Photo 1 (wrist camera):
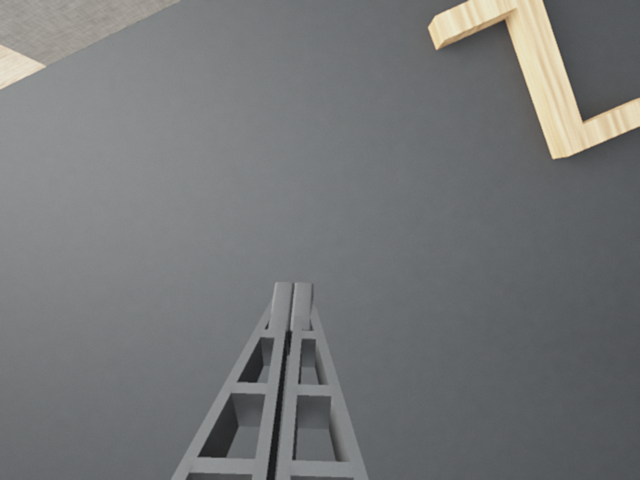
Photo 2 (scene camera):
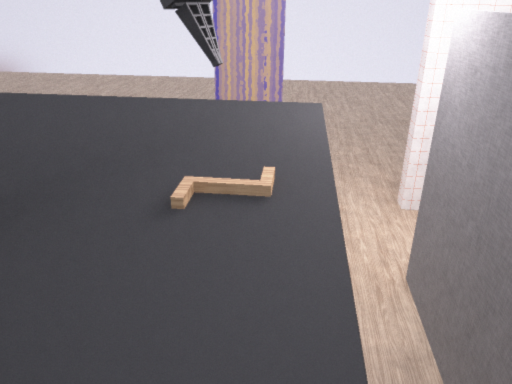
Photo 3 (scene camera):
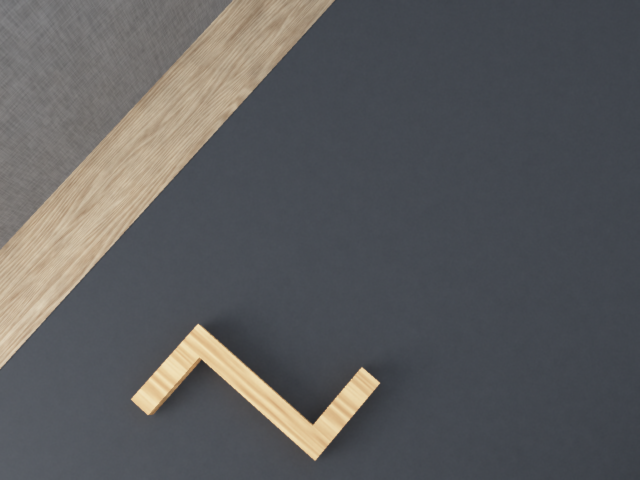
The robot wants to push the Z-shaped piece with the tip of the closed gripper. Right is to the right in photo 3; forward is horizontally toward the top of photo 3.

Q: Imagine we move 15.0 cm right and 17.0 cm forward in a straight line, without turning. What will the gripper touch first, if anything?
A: Nothing
